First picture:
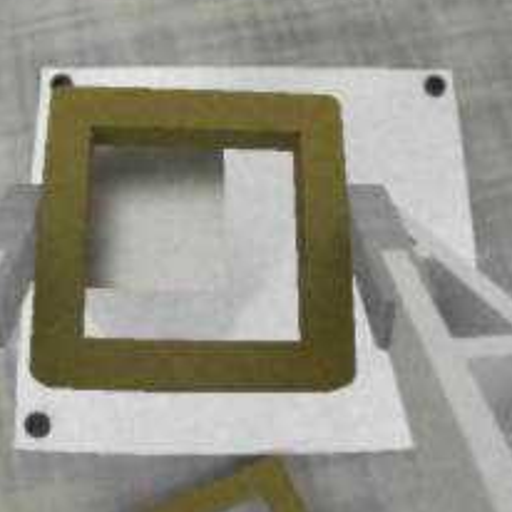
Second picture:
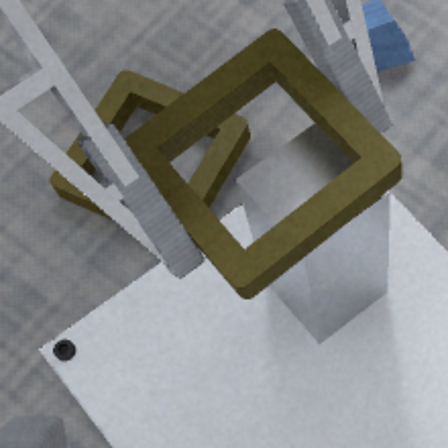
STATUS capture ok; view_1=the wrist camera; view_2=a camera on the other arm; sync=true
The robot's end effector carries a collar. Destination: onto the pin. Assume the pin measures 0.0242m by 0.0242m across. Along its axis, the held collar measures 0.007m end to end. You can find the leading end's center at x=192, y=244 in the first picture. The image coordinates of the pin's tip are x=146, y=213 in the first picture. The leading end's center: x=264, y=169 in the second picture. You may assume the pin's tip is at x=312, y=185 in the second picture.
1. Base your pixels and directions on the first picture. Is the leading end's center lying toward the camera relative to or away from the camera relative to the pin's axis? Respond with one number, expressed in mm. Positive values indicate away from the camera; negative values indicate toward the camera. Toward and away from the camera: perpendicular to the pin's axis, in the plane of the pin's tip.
-8.0
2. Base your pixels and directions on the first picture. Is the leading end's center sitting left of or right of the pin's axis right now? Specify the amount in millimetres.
right, 6.0 mm
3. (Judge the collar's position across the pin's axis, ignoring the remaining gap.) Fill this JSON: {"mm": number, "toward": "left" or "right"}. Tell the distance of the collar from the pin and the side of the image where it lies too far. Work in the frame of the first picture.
{"mm": 6.0, "toward": "right"}
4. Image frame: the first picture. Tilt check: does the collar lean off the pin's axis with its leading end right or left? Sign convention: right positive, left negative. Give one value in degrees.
-4
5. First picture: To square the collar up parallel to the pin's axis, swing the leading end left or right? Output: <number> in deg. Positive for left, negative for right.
-4
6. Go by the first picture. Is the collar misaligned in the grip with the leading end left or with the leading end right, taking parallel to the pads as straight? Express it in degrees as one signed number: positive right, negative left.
-4
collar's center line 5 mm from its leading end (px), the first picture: x=194, y=234
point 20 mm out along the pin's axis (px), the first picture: x=134, y=164
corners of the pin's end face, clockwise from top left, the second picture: x=235, y=179, x=321, y=118, x=390, y=191, x=303, y=255
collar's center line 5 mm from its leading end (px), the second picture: x=259, y=158
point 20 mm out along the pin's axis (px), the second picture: x=305, y=132
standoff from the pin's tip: 5.7 mm
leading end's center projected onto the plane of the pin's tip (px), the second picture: x=267, y=183
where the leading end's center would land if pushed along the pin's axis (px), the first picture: x=193, y=254
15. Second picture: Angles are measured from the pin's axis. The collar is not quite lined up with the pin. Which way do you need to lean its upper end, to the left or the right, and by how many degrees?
To the right, 4°
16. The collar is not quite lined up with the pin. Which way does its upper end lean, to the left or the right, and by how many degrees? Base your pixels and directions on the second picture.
To the left, 4°
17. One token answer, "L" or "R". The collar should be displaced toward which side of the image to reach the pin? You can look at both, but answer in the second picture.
R
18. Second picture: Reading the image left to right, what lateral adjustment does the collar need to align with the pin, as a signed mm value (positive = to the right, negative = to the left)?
+9.7 mm
